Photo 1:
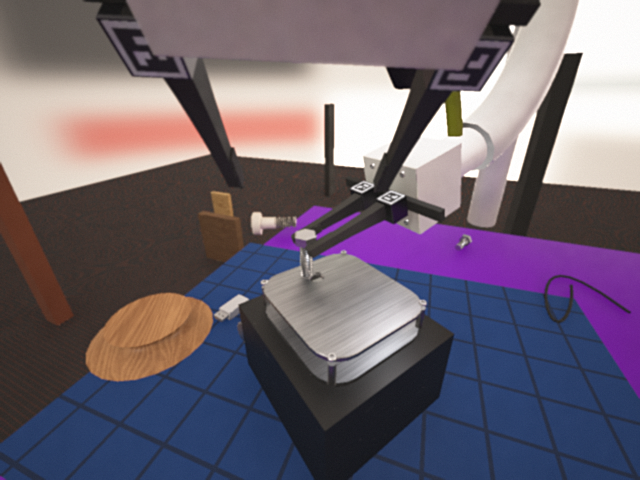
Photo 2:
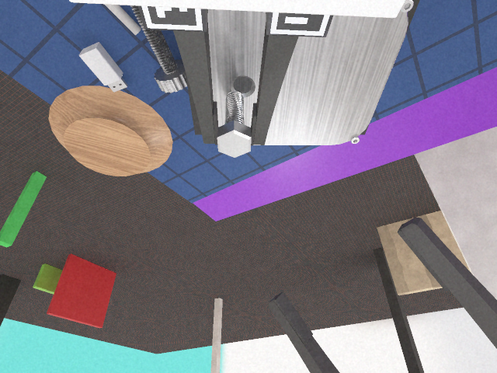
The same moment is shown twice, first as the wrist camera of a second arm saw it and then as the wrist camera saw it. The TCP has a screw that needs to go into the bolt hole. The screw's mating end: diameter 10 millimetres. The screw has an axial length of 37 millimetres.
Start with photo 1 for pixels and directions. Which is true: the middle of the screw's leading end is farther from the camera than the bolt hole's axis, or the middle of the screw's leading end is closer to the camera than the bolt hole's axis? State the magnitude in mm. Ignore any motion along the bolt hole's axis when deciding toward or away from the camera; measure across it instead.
farther, 0.5 mm

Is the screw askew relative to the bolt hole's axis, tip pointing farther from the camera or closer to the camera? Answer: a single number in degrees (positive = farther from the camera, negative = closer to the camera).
0
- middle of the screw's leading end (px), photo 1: x=307, y=275
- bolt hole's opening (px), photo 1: x=316, y=276
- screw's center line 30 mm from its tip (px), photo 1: x=305, y=241
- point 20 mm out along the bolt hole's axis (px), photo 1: x=315, y=254
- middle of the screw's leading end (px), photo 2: x=234, y=98
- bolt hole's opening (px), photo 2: x=242, y=87
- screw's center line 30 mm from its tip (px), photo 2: x=234, y=136
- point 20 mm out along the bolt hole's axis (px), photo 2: x=242, y=110
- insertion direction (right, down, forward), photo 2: [-0.01, -0.78, 0.62]
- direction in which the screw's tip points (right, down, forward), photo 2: [-0.02, -0.78, 0.62]
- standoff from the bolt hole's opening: 1.5 mm
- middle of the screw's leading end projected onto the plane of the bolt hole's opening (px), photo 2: x=234, y=96
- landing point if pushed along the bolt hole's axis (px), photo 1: x=307, y=276
